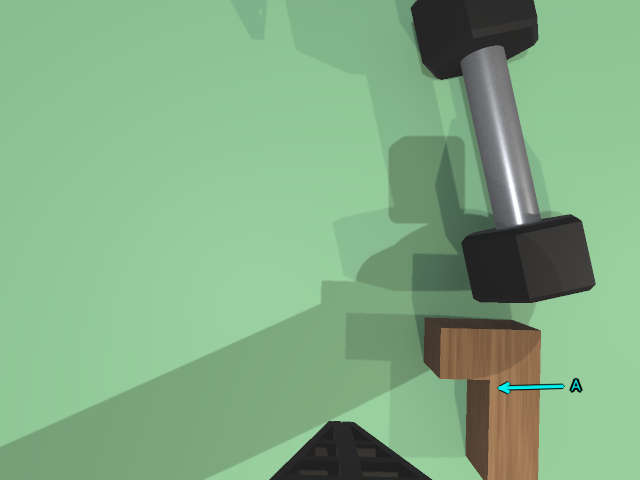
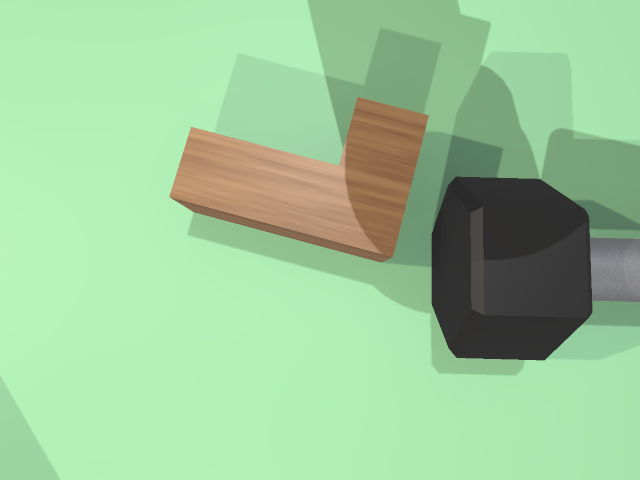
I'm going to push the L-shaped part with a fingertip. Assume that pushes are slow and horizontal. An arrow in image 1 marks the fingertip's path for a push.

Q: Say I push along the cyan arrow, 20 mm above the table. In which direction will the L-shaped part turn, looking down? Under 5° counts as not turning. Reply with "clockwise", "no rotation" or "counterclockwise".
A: no rotation
